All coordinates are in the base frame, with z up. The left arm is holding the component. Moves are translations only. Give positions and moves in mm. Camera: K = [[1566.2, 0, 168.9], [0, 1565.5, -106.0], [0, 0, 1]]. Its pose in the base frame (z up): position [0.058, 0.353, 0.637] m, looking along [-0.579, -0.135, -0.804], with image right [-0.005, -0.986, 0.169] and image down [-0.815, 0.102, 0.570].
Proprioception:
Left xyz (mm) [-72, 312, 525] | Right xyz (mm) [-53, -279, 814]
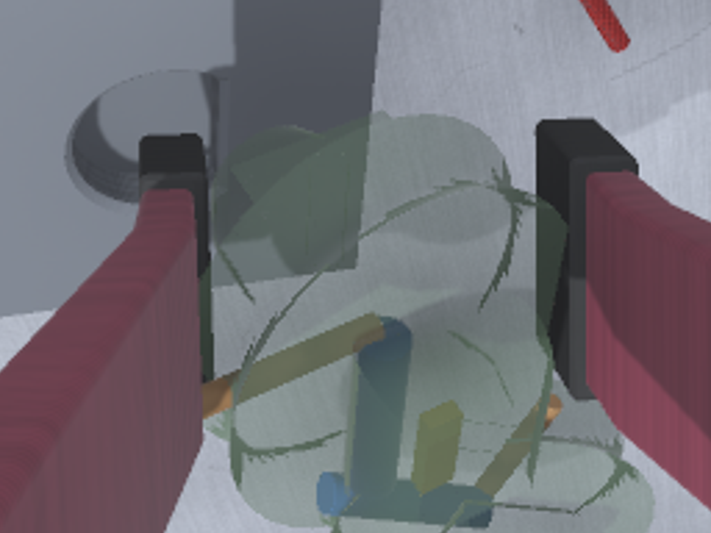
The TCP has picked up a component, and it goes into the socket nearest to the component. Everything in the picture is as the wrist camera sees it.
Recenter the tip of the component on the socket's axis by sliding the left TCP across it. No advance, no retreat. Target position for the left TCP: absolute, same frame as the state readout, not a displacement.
[-72, 323, 525]
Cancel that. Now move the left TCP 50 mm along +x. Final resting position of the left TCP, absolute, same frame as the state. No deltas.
[-22, 312, 525]
